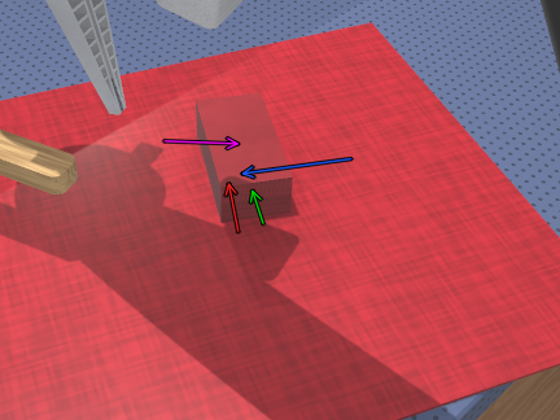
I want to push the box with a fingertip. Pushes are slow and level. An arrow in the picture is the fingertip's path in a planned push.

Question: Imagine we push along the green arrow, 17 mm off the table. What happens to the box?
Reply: It slides along with almost no turn.
